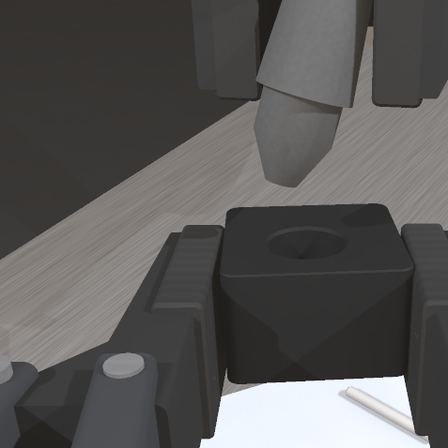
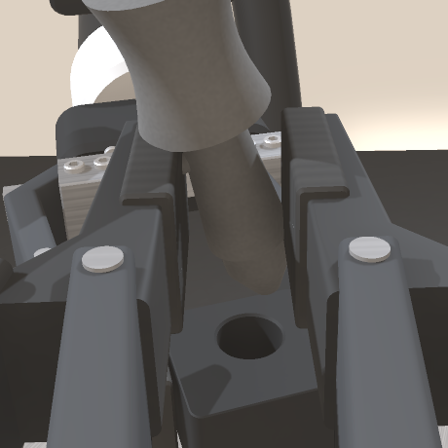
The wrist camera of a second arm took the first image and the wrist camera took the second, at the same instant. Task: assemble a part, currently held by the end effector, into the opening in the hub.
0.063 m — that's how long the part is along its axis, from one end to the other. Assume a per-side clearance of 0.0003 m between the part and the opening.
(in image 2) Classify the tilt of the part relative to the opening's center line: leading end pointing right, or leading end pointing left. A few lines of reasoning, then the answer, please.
Leading end at (267, 284)
50 mm back along its center line: (184, 54)
If it were straight, that would be at (263, 22)
The difference has a component of 77.9 px left
At about 6.56 px/mm, that's 77.9 / 6.56 = 11.9 mm
Its tail end leans asin(11.9 / 50) = 14° that way, so its leading end points right
Final answer: Right
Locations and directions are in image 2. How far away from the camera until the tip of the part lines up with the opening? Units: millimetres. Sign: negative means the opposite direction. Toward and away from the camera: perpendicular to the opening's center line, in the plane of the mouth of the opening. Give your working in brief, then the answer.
Image 2: leading end at (267, 284), opening at (249, 335)
Image 1: leading end at (281, 182), opening at (306, 242)
Let g be the gap along the axis, d the offset away from image 2's camera, and s the offset to the right in image 2
s ≈ 3.5 mm
In image 2 it looks 9.0 mm out along the axis: 0.77 g + 0.63 d - 0.01 s = 9.0
In image 1 it looks 9.3 mm out along the axis: 0.92 g - 0.37 d + 0.1 s = 9.3
Solving: g = 10.4 mm, d = 1.6 mm
Final answer: -1.6
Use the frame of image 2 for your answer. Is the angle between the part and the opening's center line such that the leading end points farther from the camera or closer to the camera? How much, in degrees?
Farther, 10 deg
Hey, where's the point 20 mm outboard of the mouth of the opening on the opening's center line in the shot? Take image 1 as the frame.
(304, 118)
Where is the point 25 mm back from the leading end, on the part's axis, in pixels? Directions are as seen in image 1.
(324, 16)
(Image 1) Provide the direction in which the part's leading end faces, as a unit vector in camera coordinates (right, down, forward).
[-0.27, 0.91, 0.31]
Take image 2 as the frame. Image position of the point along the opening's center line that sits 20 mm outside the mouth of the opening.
(247, 246)
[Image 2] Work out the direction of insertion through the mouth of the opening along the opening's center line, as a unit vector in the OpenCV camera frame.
[0.03, 0.89, 0.45]
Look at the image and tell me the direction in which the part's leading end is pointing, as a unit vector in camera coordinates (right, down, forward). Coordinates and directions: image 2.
[0.26, 0.77, 0.58]
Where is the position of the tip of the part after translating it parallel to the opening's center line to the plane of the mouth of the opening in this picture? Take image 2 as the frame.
(267, 329)
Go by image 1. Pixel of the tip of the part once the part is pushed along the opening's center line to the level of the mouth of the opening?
(282, 244)
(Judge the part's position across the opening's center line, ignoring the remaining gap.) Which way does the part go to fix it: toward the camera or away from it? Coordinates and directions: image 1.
Away from the camera, 0.7 mm.
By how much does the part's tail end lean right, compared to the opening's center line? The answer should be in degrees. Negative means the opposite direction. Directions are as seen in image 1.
16
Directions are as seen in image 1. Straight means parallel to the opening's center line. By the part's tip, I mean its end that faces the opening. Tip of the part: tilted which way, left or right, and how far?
16° to the left
